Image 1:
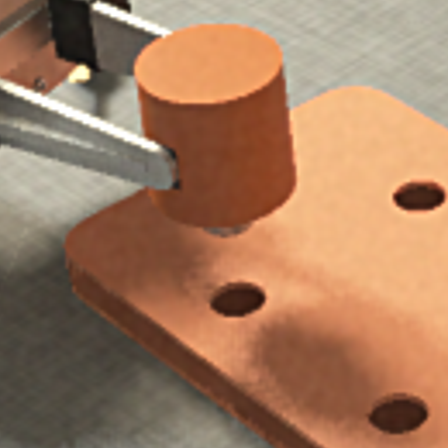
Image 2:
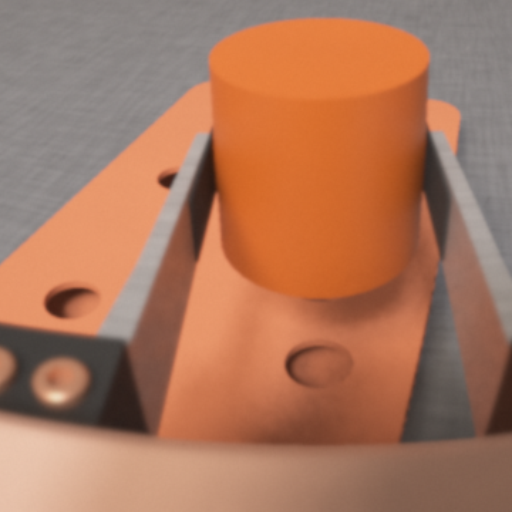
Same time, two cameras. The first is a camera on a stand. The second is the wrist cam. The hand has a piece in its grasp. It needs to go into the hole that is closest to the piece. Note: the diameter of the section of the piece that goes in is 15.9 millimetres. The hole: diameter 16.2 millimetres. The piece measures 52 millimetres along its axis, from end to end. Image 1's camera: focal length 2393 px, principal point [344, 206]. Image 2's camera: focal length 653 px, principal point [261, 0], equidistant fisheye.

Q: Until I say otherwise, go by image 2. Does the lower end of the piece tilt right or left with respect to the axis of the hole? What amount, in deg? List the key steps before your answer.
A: Lower end at [319, 278]
50 mm back along its center line: [319, 60]
If it were straight, that would be at [319, 60]
The difference has a component of 0.2 px left
At about 5.65 px/mm, that's 0.2 / 5.65 = 0.0 mm
Its rear end leans asin(0.0 / 50) = 0° that way
So: 0 degrees

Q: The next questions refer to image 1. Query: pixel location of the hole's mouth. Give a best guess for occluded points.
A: [237, 299]

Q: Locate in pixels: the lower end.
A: [228, 220]

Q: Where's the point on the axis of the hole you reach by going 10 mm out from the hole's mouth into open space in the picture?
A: [234, 271]

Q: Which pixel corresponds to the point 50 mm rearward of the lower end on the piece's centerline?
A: [209, 67]

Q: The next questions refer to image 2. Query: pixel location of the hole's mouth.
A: [318, 363]

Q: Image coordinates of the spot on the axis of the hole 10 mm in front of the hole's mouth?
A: [319, 334]

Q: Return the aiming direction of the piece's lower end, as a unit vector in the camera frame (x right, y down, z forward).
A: [0.04, 0.96, 0.28]

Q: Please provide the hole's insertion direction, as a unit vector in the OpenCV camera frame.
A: [0.04, 0.96, 0.28]

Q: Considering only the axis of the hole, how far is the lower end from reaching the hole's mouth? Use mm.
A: 27.5 mm

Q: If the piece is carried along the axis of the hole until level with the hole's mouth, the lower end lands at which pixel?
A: [318, 362]

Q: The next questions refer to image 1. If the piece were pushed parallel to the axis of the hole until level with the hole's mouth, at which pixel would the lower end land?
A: [238, 299]
